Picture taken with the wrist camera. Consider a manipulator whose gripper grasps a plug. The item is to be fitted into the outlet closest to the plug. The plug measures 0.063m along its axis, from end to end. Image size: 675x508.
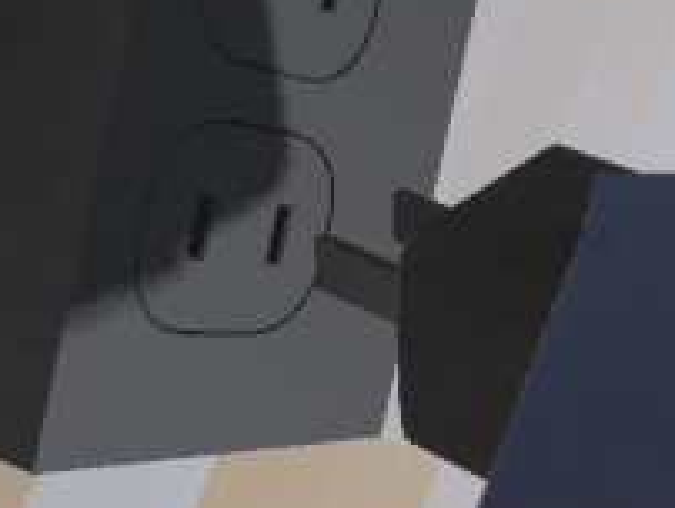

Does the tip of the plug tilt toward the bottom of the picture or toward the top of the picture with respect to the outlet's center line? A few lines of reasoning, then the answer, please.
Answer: Tip at (357, 235)
20 mm back along its center line: (505, 297)
If it were straight, that would be at (508, 276)
The difference has a component of 21.2 px toward the bottom of the picture
At about 9.69 px/mm, that's 21.2 / 9.69 = 2.2 mm
Its rear end leans asin(2.2 / 20) = 6° that way, so its tip points toward the top of the picture
Final answer: up
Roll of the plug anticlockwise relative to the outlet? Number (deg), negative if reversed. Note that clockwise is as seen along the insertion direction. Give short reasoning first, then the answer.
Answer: Across its tip, its midline runs from (357, 210) to (358, 259)
Matched to the outlet, that would run from (366, 208) to (349, 262)
So it's rolled about 29° anticlockwise
Final answer: 29
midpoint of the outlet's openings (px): (242, 231)
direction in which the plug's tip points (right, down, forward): [-0.85, -0.32, 0.42]
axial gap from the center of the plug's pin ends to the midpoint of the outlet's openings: 16.3 mm
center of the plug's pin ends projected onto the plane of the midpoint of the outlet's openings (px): (247, 205)
